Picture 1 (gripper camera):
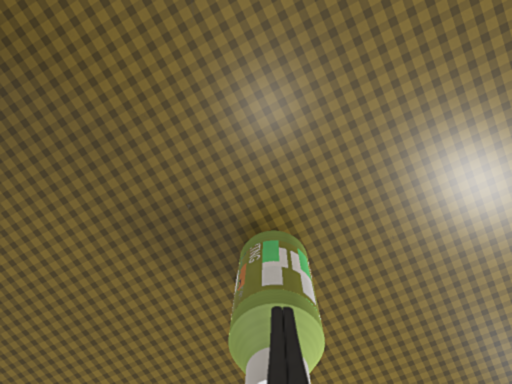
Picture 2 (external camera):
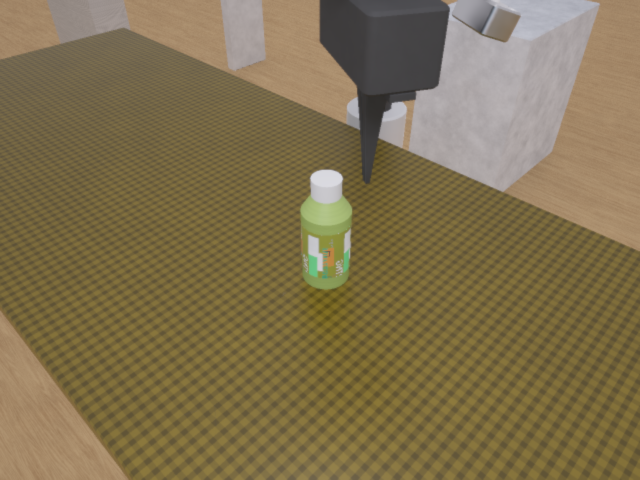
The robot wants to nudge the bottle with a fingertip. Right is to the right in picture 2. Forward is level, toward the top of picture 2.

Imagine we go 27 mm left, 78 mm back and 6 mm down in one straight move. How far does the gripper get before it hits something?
All the way
